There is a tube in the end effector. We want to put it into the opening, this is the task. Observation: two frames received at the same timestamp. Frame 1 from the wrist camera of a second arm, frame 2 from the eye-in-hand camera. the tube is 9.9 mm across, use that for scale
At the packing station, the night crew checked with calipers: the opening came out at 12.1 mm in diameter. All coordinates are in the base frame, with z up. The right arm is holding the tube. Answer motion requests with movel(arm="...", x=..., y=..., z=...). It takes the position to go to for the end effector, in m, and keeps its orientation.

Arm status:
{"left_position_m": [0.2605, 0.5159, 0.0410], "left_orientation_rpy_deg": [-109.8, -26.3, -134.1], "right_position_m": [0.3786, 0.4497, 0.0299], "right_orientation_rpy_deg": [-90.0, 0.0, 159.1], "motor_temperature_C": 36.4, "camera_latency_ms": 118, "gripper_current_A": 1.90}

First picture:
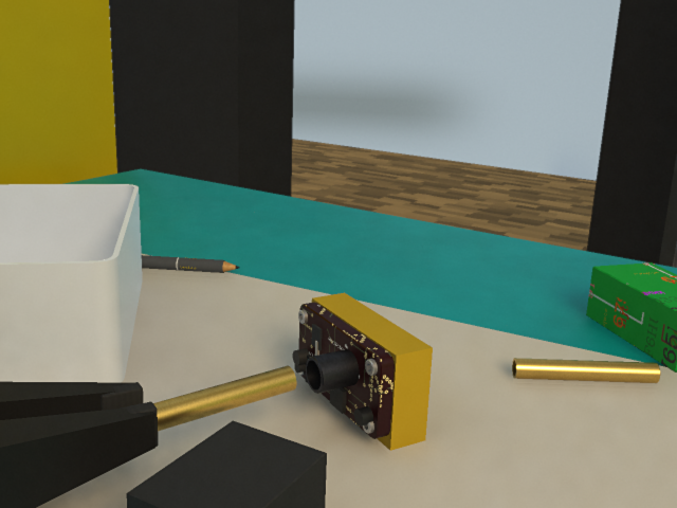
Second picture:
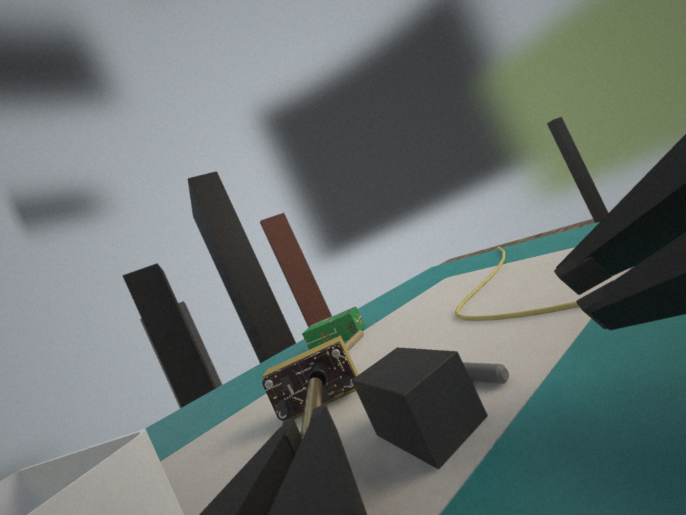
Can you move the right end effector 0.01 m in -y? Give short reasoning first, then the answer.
Now at [0.3786, 0.4497, 0.0299]
Move by [0.0000, -0.0100, 0.0000]
x: 0.3786 + 0.0000 = 0.3786
y: 0.4497 - 0.0100 = 0.4397
z: 0.0299 + 0.0000 = 0.0299
Answer: movel(arm="right", x=0.3786, y=0.4397, z=0.0299)
